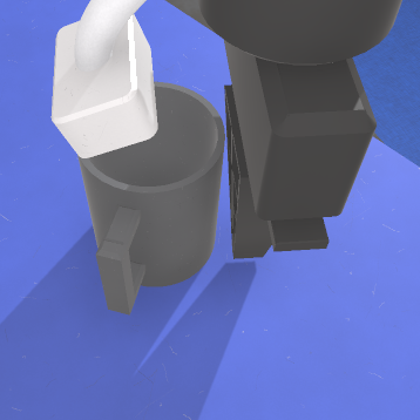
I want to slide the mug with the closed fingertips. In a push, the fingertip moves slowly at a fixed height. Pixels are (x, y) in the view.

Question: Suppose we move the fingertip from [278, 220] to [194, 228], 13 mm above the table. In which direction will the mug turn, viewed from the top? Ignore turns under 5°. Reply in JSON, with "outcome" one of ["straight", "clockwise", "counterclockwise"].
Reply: {"outcome": "straight"}
